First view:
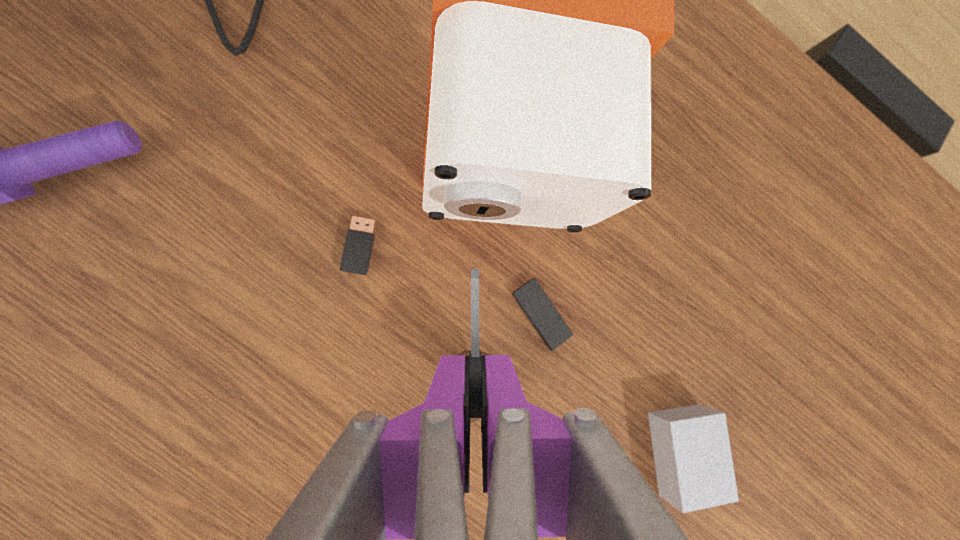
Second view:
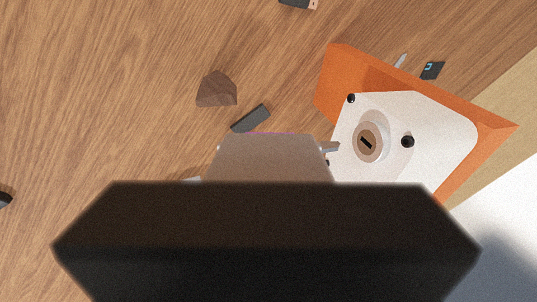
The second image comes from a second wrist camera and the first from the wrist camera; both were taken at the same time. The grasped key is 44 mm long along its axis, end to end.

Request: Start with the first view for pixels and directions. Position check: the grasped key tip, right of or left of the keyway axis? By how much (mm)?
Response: 1.3 mm left

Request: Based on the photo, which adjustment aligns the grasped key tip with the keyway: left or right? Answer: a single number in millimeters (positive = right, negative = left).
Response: 1.3

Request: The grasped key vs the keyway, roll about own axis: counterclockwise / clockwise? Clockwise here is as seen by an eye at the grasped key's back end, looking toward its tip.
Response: Counterclockwise

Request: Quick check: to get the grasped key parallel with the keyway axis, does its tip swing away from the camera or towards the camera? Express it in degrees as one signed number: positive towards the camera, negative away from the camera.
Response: -3

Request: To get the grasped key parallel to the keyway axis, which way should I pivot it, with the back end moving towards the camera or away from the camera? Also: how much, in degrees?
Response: 3° towards

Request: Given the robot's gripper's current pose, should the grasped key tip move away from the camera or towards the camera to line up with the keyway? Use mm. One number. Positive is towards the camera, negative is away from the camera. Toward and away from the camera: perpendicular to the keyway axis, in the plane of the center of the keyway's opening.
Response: -0.1

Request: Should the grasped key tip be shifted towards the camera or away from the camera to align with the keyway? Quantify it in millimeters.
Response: 0.1 mm away

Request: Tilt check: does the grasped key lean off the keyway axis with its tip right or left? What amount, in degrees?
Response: 3° left

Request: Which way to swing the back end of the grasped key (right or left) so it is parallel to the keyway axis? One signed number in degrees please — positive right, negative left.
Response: -3
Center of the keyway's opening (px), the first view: [482, 210]
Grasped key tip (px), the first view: [474, 269]
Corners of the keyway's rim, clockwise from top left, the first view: [480, 206], [489, 206], [484, 214], [475, 213]
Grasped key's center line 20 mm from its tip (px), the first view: [475, 335]
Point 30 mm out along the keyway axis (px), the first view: [477, 307]
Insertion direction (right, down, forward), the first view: [0.05, -0.99, 0.12]
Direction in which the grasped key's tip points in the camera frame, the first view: [-0.01, -1.00, 0.07]
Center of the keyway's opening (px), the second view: [366, 142]
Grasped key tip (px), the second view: [338, 144]
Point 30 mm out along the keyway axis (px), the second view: [319, 148]
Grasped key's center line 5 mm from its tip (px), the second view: [330, 145]
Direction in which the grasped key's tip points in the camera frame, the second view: [0.96, -0.14, 0.24]
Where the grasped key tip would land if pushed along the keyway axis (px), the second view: [366, 140]
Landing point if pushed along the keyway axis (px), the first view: [478, 210]
